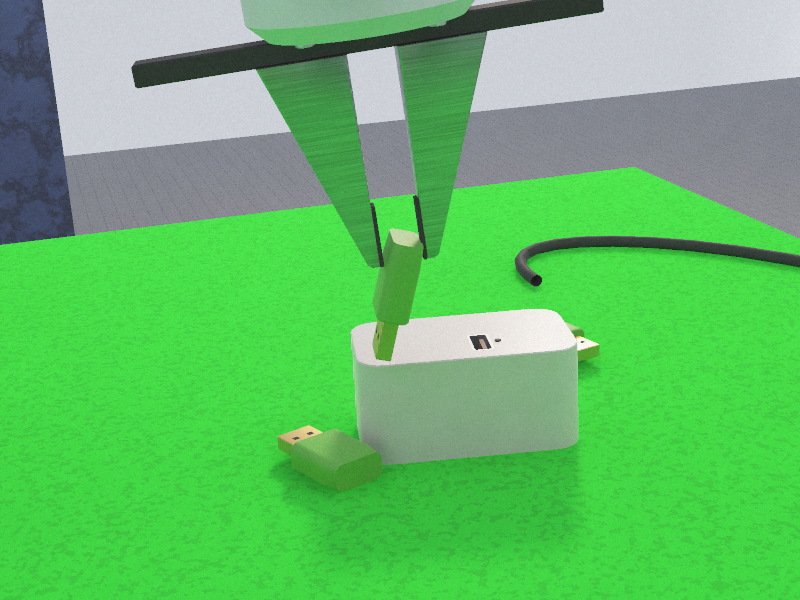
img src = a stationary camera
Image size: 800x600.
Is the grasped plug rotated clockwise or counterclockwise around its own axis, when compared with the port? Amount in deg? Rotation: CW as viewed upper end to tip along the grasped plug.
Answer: 0°
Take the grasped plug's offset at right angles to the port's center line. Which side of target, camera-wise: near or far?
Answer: Near.
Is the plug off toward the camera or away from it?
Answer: toward
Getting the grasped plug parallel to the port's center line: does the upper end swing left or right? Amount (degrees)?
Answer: 15° left
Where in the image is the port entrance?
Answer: [480, 342]
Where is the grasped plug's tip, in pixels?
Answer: [381, 353]
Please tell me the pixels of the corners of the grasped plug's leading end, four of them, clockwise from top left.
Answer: [371, 344], [387, 346], [390, 361], [375, 359]
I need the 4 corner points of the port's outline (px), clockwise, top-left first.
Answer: [468, 336], [485, 334], [492, 348], [475, 350]
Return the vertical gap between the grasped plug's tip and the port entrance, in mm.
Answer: 8
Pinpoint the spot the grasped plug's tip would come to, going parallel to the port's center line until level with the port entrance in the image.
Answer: [382, 377]
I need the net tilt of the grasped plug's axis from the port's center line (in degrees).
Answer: 15
